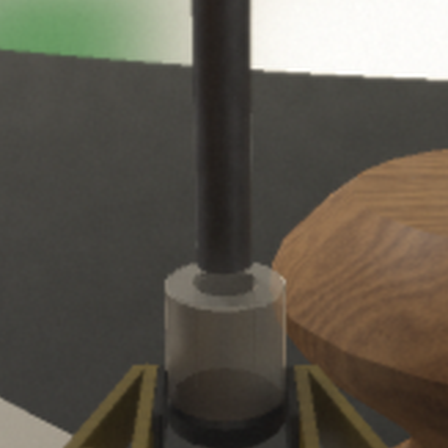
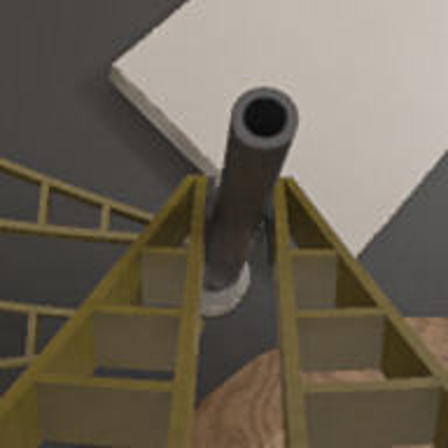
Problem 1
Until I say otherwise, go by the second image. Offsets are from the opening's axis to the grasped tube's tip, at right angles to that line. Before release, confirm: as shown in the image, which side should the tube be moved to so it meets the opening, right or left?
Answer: Left
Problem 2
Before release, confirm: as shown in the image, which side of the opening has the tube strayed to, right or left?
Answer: Right
